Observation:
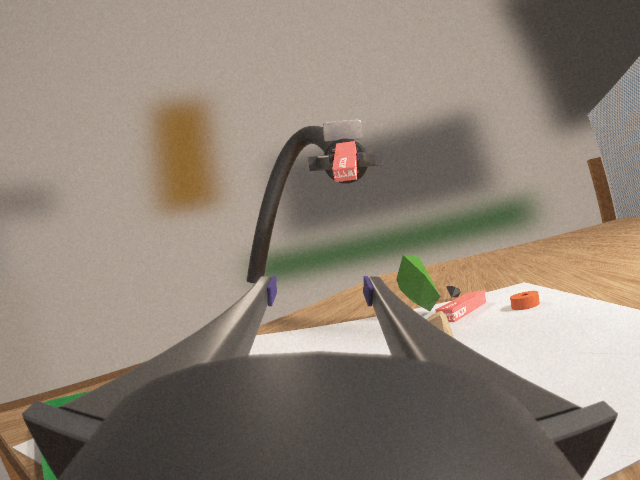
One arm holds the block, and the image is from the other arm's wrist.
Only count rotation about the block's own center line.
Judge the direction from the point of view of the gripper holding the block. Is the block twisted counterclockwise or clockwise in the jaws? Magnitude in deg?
clockwise, 5°
